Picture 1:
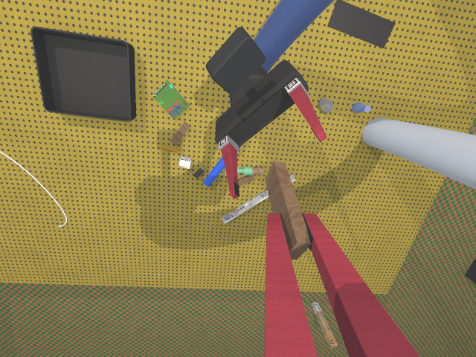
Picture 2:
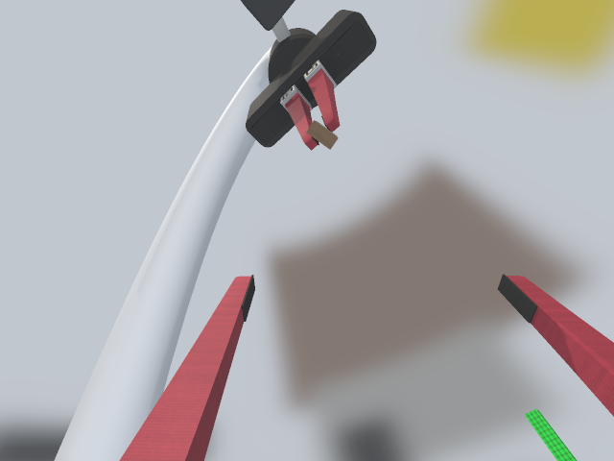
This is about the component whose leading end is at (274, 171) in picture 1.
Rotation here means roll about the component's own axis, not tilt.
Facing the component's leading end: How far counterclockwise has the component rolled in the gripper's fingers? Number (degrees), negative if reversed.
15.6
